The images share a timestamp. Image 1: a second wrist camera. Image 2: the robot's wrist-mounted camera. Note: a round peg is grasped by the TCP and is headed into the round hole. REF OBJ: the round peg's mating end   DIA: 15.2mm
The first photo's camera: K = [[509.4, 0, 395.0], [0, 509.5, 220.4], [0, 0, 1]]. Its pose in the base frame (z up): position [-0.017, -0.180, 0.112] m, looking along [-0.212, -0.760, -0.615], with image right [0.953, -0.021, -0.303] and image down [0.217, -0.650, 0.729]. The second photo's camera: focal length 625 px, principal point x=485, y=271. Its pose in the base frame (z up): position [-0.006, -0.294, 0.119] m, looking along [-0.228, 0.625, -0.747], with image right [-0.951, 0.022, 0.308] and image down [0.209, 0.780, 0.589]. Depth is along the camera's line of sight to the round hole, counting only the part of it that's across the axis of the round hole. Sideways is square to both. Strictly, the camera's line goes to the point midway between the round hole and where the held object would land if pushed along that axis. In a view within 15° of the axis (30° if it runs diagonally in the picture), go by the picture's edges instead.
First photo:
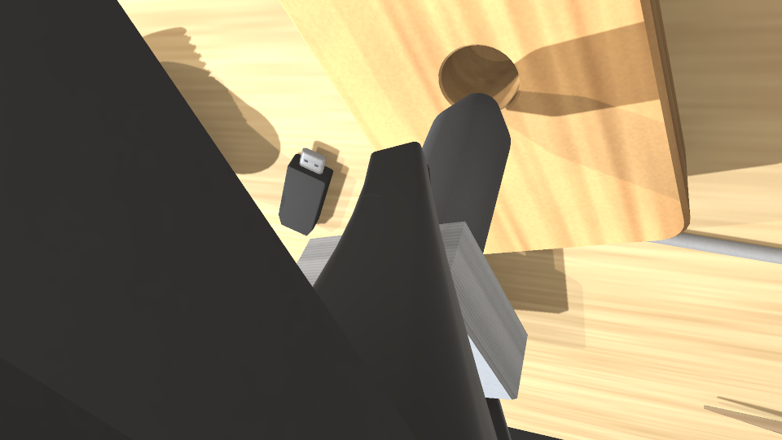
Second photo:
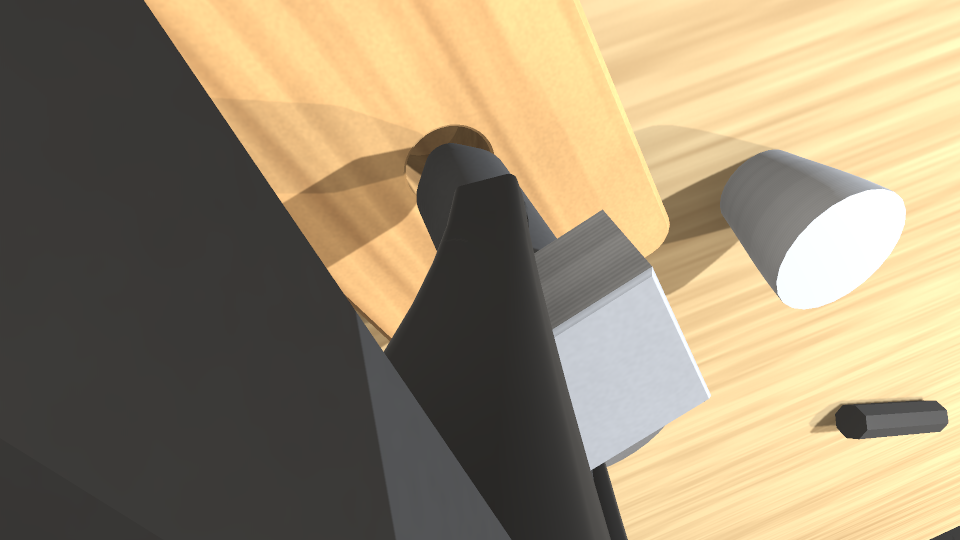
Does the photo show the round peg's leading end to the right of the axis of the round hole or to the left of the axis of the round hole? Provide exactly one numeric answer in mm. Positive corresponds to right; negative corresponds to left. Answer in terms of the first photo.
1.9

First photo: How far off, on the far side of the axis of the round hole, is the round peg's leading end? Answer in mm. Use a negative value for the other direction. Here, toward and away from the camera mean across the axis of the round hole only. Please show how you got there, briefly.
The first photo: tip at x=479, y=110, round hole at x=479, y=82
The second photo: tip at x=448, y=165, round hole at x=450, y=168
Let g be the gap along the axis, d the offset away from the first photo's camera, and s the offset to the right in the first photo
s ≈ 1.9 mm
In the first photo it looks 4.9 mm out along the axis: 0.57 g + 0.82 d - 0.01 s = 4.9
In the second photo it looks -0.7 mm out along the axis: 0.53 g - 0.71 d - 0.46 s = -0.7
Solving: g = 4.3 mm, d = 3.0 mm
Answer: 3.0
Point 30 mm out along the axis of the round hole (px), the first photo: x=441, y=186
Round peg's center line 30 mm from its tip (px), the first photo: x=442, y=220
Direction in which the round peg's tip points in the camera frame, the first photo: [0.30, -0.73, 0.61]
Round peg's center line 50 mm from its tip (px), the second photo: x=571, y=380
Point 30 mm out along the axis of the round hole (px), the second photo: x=507, y=268
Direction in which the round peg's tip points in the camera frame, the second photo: [-0.31, -0.59, 0.75]
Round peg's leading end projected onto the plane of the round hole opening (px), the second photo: x=441, y=153
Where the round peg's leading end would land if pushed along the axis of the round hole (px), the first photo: x=483, y=97

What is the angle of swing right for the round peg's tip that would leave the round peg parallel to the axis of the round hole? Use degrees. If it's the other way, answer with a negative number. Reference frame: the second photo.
0

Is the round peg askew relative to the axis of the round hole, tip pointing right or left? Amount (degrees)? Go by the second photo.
0°
